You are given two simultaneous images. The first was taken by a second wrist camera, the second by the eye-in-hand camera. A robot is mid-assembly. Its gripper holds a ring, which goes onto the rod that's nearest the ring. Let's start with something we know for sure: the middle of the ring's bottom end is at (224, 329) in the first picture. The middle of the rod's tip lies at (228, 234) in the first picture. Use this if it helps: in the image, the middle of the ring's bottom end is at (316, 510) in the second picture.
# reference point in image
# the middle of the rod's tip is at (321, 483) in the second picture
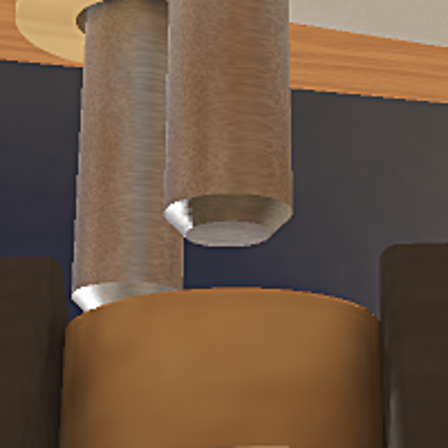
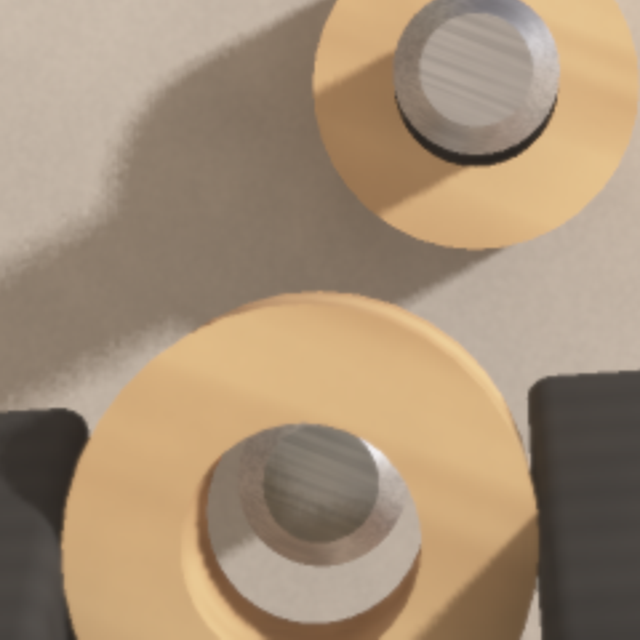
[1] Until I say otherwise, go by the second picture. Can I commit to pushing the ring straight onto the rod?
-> Yes. It's lined up and straight, so slide it straight on.

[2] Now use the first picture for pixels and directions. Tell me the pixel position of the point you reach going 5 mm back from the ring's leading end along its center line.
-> (224, 386)

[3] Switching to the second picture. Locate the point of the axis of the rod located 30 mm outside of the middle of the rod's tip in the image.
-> (281, 567)

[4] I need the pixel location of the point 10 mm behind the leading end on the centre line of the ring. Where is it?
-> (304, 538)

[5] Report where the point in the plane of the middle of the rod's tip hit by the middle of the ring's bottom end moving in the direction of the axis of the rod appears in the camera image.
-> (326, 489)

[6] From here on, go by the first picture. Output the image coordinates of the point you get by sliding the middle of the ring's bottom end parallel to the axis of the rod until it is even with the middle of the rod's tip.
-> (224, 233)
